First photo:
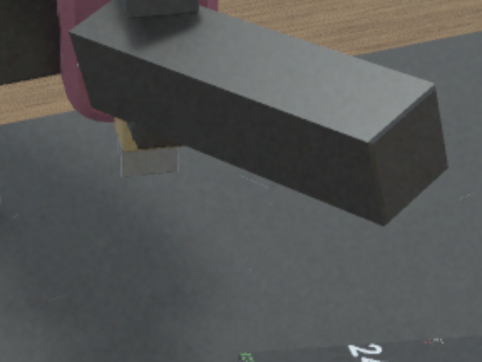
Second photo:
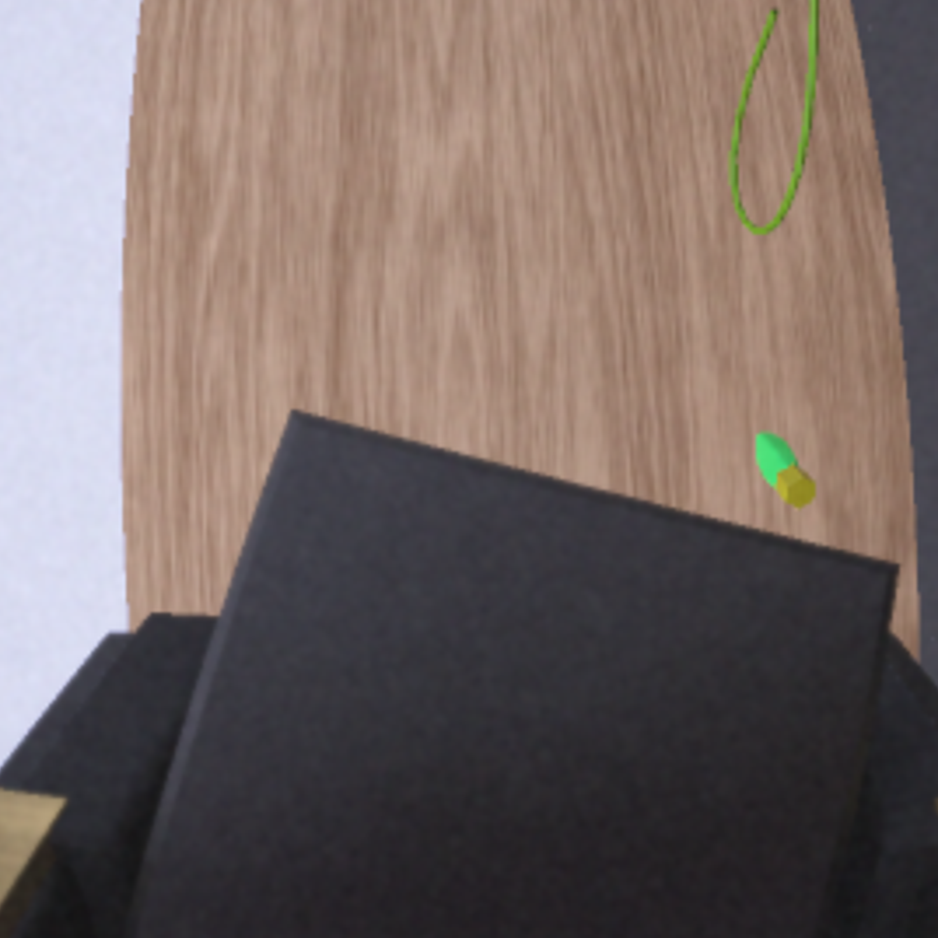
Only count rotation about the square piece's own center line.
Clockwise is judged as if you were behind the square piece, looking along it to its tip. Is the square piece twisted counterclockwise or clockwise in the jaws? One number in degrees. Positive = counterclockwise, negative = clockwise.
-15.3
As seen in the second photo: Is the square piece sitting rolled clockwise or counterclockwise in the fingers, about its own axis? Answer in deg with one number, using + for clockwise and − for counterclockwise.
15.3
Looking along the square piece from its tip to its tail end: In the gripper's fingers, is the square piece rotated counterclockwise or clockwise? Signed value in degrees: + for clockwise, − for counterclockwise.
-15.3
